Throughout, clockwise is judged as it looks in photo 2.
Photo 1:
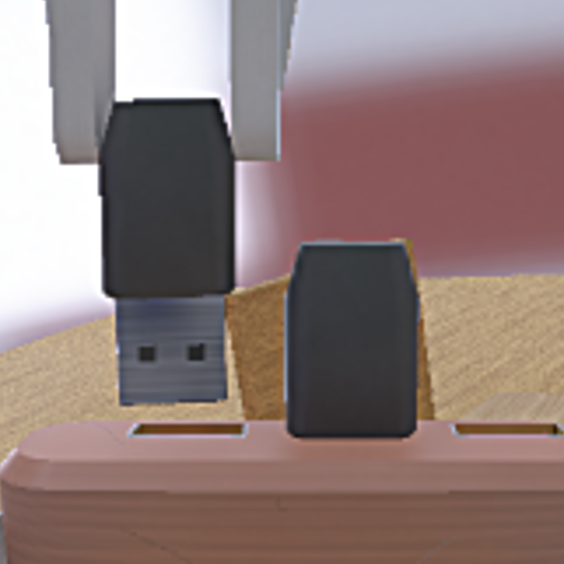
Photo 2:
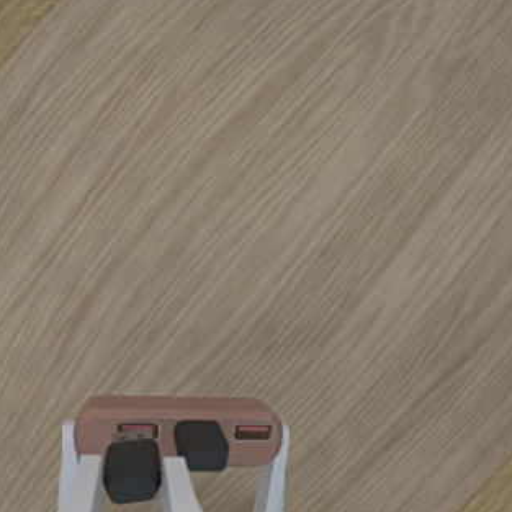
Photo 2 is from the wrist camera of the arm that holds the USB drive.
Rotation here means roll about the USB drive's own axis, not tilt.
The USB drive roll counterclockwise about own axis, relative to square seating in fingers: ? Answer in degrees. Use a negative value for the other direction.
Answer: 10
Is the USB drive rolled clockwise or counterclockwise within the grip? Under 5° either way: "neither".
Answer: Counterclockwise
